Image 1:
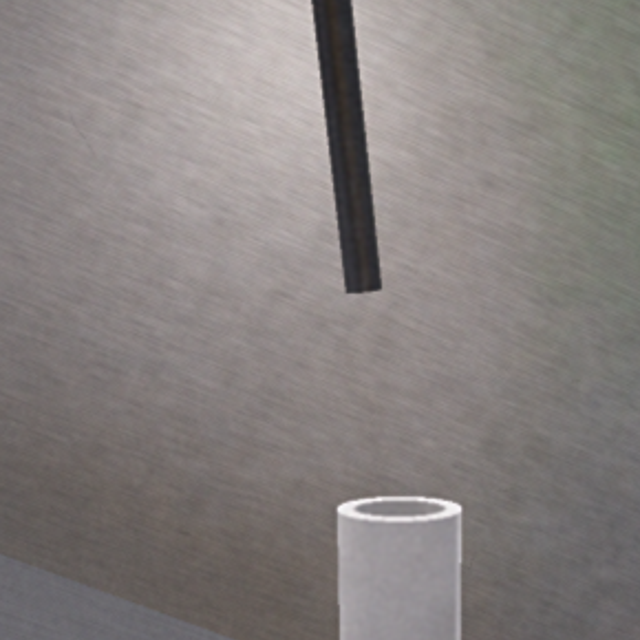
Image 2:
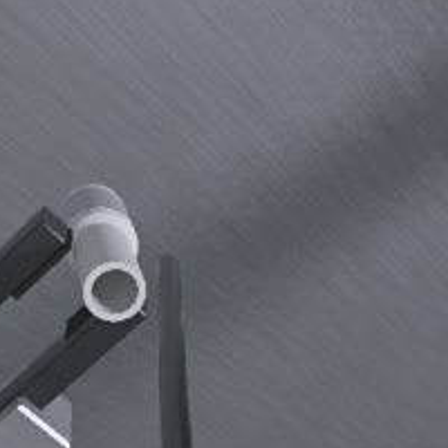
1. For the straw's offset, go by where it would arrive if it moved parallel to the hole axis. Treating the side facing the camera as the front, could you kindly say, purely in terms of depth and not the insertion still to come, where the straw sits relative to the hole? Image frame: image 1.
Behind it

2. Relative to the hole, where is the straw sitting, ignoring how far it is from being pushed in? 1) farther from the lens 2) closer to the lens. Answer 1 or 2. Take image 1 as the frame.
1

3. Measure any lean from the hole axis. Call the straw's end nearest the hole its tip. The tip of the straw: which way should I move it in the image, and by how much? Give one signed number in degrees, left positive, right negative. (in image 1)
6°

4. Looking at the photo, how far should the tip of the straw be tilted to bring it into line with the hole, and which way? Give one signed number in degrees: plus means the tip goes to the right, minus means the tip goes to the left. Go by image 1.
-6°

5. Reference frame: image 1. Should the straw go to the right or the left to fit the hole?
It should go to the right.

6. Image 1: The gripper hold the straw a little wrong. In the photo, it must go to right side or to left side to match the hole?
Right side

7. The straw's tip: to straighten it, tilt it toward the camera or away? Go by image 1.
Toward, by 5°.

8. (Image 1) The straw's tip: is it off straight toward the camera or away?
Away, by 5°.

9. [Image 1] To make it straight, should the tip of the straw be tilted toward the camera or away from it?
The tip should be tilted 5° toward the camera.
